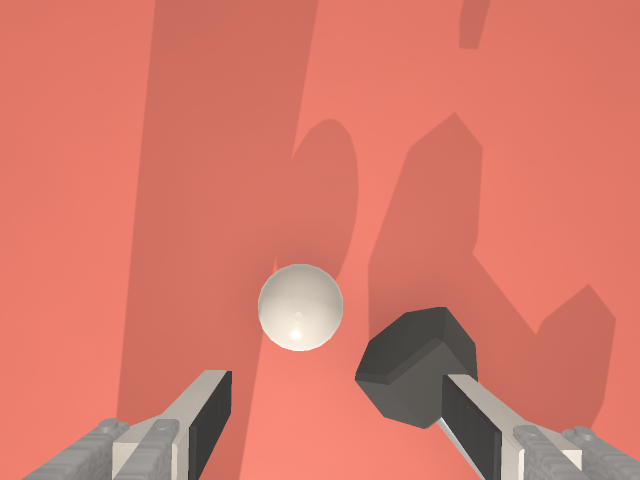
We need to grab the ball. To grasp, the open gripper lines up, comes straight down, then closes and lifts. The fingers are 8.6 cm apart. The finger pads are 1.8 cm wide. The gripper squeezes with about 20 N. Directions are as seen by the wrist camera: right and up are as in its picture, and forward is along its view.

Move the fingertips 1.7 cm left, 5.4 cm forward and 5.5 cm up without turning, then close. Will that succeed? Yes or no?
No

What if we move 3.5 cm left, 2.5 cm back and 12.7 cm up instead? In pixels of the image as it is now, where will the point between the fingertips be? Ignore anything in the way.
[234, 46]

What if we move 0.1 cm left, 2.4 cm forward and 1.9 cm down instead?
[333, 410]

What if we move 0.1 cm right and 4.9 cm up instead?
[340, 274]

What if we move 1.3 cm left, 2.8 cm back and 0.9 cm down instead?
[301, 462]

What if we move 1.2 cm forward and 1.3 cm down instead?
[335, 409]

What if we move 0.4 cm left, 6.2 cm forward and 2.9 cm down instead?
[325, 391]
